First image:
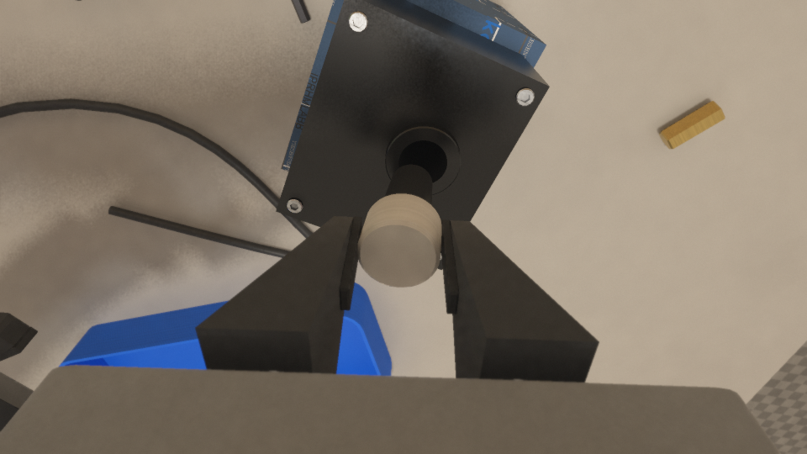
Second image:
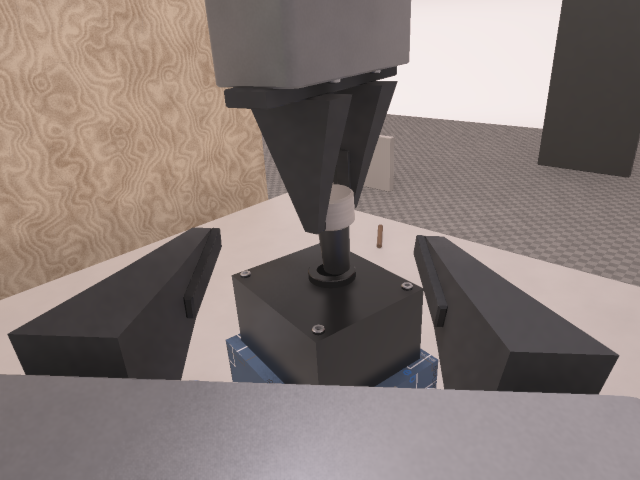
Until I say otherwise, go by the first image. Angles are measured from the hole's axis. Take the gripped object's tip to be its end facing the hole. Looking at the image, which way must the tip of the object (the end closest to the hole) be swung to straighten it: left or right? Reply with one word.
left
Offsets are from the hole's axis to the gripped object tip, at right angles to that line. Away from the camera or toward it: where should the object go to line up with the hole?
Toward it
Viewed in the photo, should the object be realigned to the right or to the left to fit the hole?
Right
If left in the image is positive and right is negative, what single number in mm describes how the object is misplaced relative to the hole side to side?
+4 mm
